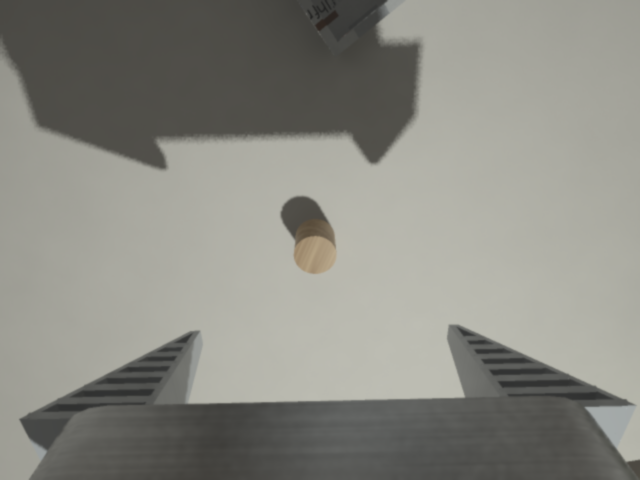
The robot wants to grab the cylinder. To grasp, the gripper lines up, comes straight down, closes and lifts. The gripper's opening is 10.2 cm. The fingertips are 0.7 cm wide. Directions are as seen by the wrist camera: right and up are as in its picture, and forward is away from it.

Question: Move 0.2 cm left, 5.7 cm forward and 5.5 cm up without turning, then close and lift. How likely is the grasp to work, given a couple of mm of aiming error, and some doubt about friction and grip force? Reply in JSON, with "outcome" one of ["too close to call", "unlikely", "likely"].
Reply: {"outcome": "unlikely"}
